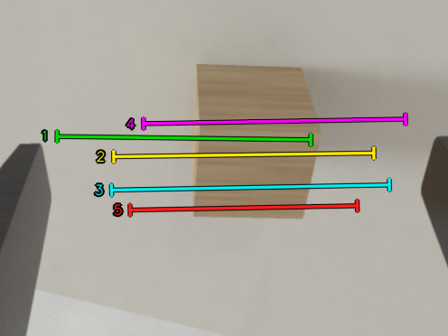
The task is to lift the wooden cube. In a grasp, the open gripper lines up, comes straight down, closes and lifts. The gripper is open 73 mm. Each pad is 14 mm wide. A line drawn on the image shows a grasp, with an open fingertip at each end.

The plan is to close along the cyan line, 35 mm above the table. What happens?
The fingers miss it, and close on air.
